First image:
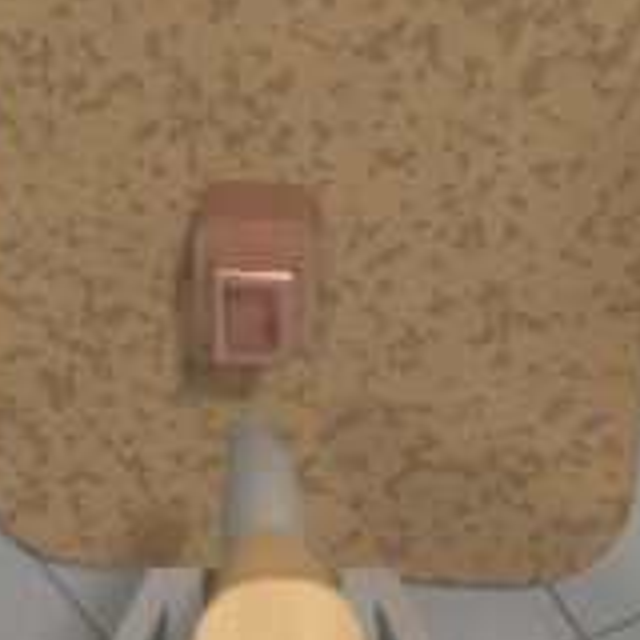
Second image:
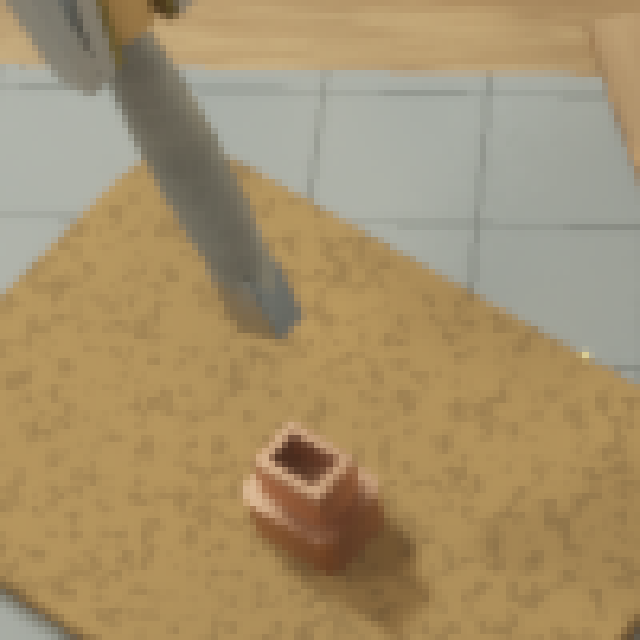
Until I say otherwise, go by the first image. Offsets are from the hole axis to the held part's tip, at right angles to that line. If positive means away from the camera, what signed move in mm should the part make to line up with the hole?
+1.2 mm

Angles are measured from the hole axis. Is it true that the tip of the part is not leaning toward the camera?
Yes

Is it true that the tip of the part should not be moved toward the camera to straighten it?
No

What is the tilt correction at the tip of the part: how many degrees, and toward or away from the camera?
23° toward the camera

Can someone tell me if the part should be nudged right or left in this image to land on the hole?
It should be nudged left.

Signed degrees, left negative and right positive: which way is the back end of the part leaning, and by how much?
+2°

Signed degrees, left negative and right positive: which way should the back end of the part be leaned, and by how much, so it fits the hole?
-2°

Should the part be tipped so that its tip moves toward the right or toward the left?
Its tip should move toward the right.
